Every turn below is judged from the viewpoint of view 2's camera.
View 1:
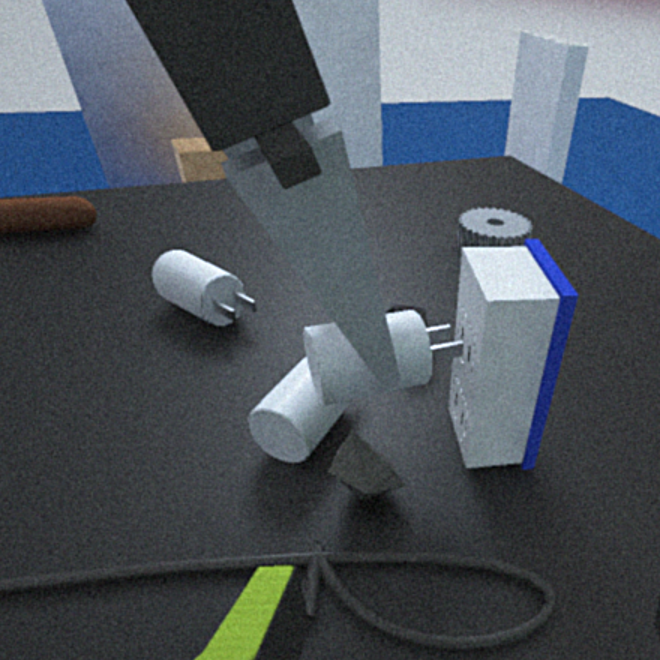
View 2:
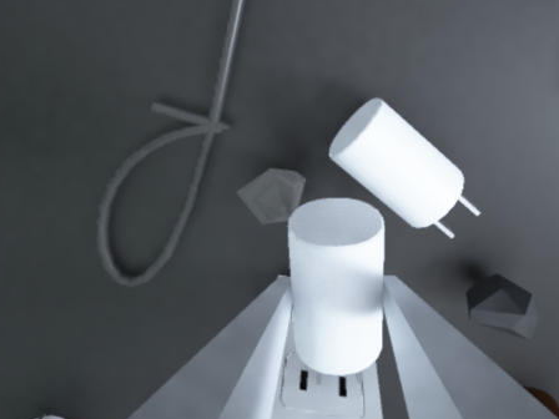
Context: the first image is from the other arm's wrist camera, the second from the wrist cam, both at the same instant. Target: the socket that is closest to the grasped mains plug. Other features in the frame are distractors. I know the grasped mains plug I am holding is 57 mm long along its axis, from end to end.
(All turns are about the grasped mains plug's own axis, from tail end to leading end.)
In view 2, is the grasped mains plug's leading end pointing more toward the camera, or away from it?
Away

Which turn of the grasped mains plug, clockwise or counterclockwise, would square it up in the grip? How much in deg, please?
Clockwise, 2°
